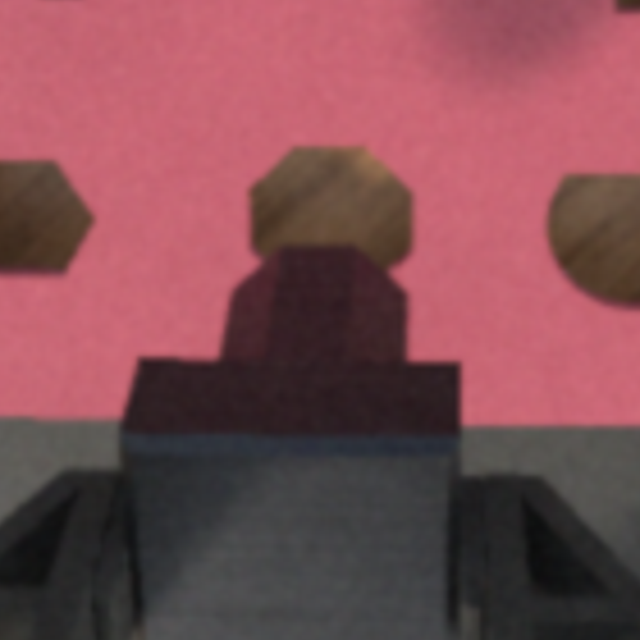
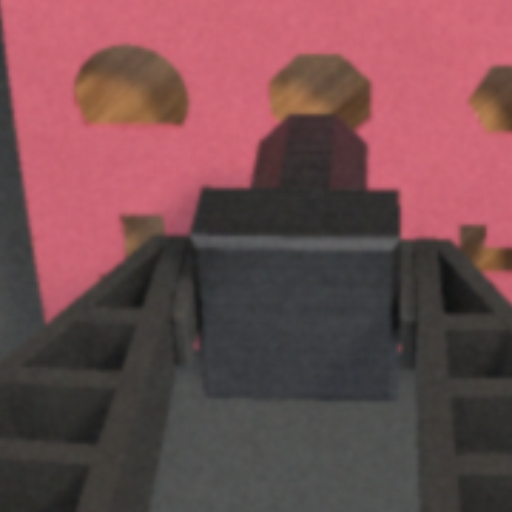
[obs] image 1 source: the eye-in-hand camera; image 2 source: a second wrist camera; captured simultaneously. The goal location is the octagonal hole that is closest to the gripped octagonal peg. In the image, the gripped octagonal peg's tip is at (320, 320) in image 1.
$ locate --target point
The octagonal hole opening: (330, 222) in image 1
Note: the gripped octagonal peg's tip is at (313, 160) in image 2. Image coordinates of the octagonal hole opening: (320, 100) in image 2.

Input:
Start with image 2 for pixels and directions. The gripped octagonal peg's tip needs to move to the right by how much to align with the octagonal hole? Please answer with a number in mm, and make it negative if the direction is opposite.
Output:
0.1
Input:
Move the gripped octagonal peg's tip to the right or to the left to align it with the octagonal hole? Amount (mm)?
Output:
right, 0.1 mm
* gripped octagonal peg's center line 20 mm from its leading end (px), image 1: (308, 437)
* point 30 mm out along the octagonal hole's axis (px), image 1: (313, 372)
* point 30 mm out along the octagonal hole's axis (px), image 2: (310, 197)
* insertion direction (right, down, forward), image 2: [0.01, -0.39, 0.92]
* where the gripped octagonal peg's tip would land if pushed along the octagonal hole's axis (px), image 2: (319, 99)
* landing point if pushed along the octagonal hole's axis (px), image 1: (331, 224)
